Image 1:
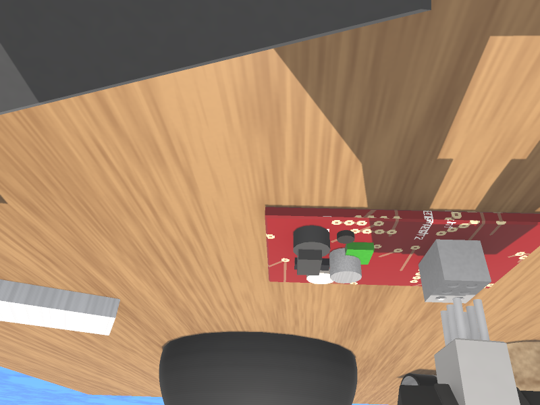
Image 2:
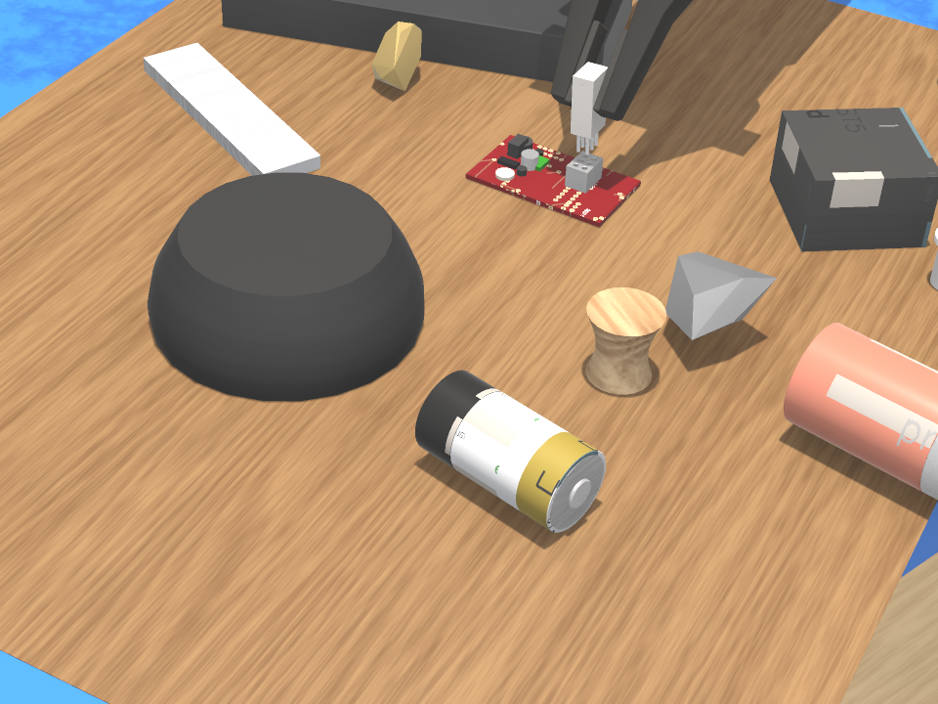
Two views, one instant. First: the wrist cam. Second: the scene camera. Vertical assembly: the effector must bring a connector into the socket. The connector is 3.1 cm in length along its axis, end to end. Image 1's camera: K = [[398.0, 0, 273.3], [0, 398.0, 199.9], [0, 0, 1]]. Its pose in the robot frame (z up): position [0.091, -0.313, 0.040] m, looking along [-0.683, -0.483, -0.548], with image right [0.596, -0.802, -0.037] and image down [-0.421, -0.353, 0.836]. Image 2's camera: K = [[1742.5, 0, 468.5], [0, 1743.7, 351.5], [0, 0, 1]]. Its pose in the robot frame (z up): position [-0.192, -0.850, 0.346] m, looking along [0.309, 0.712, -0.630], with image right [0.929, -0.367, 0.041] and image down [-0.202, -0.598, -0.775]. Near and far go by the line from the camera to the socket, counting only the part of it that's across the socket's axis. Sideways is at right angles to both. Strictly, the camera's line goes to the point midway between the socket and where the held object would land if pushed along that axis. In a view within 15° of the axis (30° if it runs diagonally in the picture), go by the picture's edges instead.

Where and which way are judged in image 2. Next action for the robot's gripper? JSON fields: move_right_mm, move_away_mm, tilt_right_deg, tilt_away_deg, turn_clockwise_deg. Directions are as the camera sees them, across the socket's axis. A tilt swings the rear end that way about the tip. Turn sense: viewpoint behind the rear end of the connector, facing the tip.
{"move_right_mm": -0.2, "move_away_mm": -3.2, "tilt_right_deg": 3, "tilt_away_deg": -1, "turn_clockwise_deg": 1}
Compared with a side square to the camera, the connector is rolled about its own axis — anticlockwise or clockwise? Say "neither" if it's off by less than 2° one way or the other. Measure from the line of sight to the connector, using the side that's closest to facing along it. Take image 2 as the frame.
Clockwise
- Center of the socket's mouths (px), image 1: (455, 292)
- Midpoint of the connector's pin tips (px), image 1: (460, 306)
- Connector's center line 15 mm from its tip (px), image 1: (475, 395)
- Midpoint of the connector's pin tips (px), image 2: (587, 148)
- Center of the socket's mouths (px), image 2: (585, 161)
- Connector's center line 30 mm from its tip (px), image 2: (590, 72)
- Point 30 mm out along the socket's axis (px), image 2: (592, 88)
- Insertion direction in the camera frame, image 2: [-0.04, 0.78, 0.63]
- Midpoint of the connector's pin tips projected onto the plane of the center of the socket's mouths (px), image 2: (586, 157)
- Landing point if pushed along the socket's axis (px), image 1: (455, 286)
